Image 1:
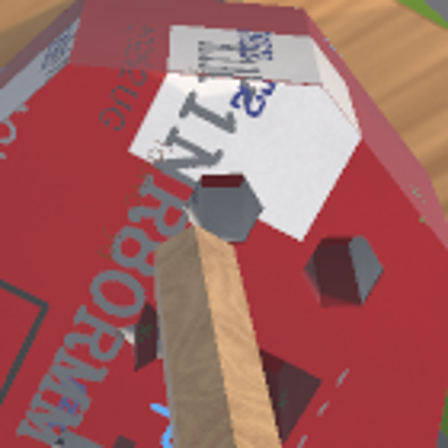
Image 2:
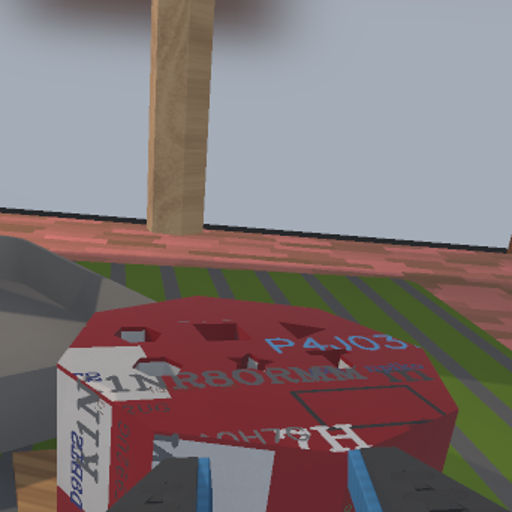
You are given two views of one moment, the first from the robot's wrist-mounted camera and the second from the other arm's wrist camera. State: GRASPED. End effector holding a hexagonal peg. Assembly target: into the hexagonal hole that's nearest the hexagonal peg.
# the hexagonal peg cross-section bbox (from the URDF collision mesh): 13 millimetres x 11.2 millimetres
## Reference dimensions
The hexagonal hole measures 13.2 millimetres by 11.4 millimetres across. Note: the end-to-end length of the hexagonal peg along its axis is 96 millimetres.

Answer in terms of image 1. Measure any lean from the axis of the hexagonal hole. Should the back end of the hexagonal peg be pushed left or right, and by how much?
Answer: Left, 4°

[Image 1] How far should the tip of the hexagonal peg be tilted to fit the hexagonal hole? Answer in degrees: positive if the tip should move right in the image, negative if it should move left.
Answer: +4°

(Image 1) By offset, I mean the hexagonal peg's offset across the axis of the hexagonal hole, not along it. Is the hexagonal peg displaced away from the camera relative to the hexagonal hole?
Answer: No

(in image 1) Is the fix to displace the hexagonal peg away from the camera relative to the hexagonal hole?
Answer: Yes

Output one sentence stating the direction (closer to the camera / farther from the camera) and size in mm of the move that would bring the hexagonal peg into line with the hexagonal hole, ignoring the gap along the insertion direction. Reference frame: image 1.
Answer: Move it 2 mm farther from the camera.

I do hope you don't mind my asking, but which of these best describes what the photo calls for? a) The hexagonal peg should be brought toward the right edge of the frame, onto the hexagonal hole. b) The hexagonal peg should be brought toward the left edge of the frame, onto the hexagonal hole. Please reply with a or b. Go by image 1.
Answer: a
